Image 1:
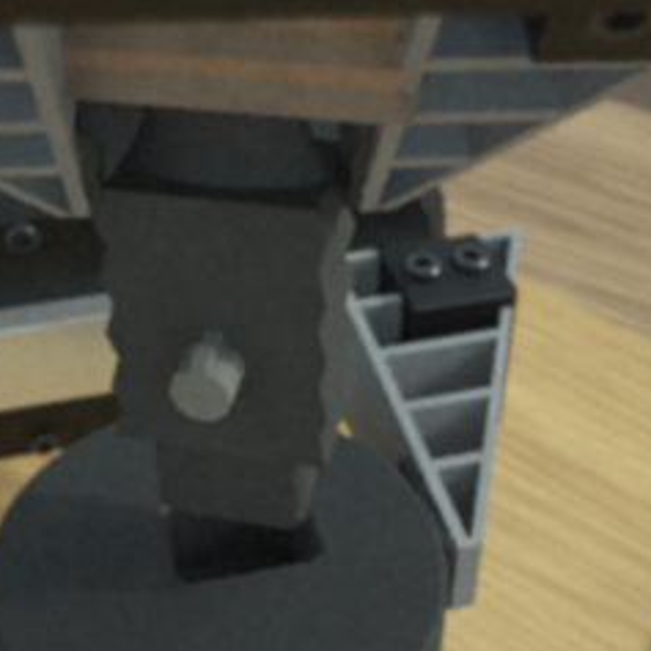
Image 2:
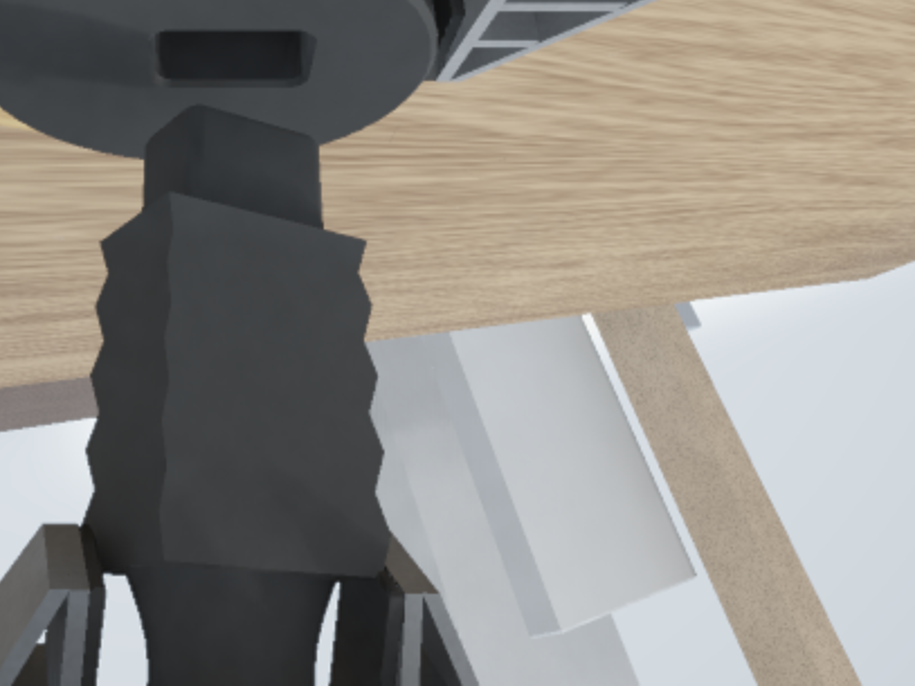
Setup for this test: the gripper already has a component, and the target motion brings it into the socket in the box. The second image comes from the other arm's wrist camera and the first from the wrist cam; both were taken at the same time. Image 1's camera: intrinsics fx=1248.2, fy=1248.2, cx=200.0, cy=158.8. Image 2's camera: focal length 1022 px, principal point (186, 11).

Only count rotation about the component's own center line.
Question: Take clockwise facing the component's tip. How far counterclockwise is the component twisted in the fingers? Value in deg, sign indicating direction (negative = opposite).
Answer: 16.5

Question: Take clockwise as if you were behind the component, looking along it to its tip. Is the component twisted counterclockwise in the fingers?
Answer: no

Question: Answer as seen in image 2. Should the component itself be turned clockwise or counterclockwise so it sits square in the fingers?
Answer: counterclockwise

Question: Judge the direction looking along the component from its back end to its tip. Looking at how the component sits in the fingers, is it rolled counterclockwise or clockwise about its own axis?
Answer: clockwise
